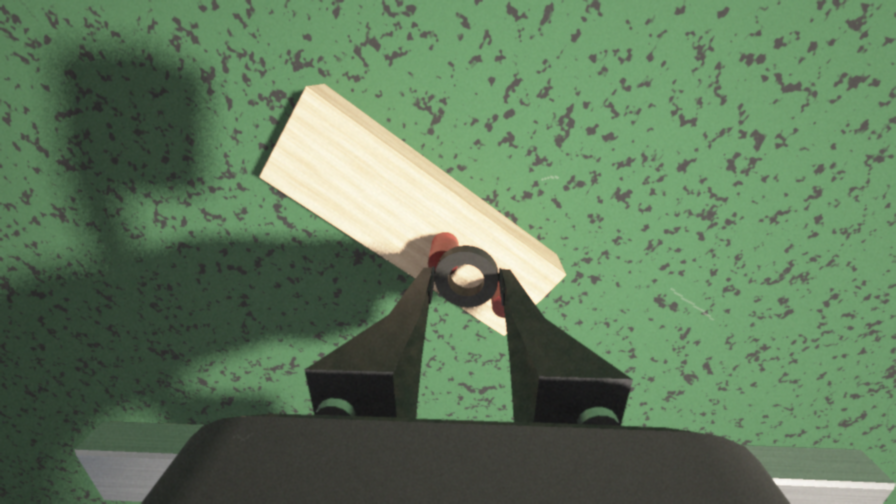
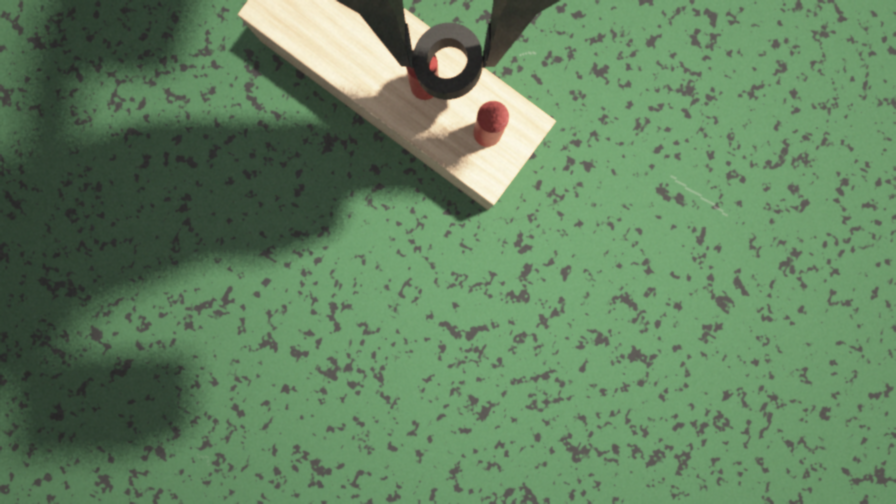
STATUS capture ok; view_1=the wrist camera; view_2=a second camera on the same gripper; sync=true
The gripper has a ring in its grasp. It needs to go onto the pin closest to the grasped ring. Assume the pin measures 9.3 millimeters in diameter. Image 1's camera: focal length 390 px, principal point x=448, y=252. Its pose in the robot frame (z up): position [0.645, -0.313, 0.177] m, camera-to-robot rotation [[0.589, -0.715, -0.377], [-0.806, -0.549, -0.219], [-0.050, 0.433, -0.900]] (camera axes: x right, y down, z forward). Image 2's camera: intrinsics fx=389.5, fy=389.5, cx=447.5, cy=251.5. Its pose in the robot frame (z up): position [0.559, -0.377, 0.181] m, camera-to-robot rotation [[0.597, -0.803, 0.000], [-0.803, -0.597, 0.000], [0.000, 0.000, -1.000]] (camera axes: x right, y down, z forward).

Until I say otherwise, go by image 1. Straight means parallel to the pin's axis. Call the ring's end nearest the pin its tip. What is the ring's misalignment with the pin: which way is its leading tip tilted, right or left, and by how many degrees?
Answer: Right, 6 degrees
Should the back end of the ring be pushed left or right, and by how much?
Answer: Right, 6°
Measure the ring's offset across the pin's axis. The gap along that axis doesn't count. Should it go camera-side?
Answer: Yes.
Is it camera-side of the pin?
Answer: No.
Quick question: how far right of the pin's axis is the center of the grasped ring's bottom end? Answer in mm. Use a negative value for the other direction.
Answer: +7.8
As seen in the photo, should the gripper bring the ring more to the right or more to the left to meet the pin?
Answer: It should bring it more to the left.
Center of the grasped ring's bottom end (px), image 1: x=467, y=272
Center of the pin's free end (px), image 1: x=442, y=264
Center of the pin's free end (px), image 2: x=421, y=63
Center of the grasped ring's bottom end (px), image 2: x=448, y=66
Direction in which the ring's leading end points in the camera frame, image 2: [0.10, 0.00, 0.99]
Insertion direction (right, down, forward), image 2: [0.00, 0.00, 1.00]
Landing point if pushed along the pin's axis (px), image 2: x=448, y=69
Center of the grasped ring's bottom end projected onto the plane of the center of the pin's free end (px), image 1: x=467, y=269
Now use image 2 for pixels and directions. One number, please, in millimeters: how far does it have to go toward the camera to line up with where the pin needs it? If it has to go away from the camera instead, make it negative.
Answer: -2.3 mm
